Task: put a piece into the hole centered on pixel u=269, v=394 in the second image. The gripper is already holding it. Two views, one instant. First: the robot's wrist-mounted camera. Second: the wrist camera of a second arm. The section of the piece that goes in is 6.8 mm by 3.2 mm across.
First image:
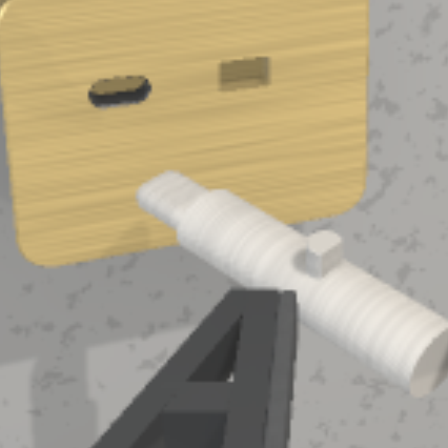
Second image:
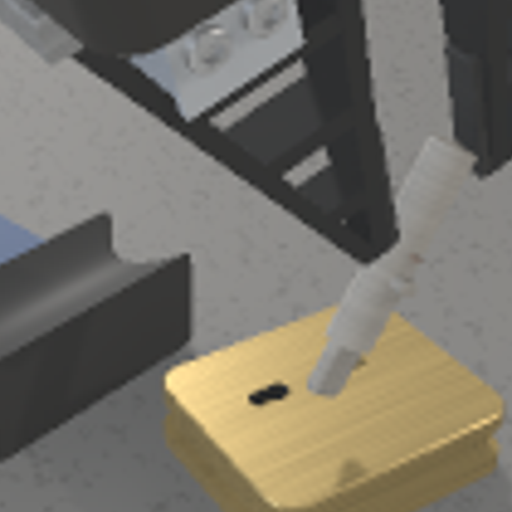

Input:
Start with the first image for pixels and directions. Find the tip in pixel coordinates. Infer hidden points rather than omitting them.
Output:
x=155, y=187

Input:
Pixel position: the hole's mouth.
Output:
x=120, y=91

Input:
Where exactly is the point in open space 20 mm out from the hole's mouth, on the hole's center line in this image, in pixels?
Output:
x=144, y=176

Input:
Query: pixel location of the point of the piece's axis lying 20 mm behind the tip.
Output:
x=269, y=257

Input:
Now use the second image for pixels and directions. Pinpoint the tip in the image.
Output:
x=321, y=391

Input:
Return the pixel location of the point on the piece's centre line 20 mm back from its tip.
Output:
x=380, y=283

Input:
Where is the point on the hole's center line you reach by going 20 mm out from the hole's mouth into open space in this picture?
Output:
x=271, y=295

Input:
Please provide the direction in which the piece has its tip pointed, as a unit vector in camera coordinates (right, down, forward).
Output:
[-0.43, 0.87, 0.22]

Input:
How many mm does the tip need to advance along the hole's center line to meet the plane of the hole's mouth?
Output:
7 mm

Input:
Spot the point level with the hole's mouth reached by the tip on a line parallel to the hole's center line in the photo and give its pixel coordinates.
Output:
x=319, y=423

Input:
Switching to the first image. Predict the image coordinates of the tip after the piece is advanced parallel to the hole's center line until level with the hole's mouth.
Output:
x=147, y=159

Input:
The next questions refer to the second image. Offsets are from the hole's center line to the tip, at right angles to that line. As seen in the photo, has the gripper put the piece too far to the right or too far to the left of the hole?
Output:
It has put it too far to the right.

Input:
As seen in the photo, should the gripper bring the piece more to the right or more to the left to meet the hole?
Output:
It should bring it more to the left.

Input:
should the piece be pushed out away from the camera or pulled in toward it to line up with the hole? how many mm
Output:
pushed out away from the camera, 7 mm

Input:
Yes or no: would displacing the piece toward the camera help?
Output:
No

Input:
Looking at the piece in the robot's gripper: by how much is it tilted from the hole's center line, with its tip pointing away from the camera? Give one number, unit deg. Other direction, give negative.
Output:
-18

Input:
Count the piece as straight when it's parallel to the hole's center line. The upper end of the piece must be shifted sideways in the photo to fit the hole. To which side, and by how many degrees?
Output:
Left, 25°

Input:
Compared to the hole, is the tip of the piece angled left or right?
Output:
Left.

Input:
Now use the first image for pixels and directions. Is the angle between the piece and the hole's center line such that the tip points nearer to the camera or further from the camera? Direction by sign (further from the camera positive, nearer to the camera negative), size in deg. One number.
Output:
-8

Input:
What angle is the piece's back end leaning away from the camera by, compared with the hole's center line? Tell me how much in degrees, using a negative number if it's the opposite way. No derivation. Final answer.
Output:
8

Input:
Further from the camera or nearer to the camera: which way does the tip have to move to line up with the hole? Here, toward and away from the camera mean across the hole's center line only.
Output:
Nearer

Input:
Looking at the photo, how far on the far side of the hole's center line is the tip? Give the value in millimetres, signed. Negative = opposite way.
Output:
11

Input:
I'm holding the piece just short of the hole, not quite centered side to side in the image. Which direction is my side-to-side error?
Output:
Rightward.

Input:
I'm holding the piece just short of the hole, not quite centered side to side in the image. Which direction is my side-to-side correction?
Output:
Leftward.
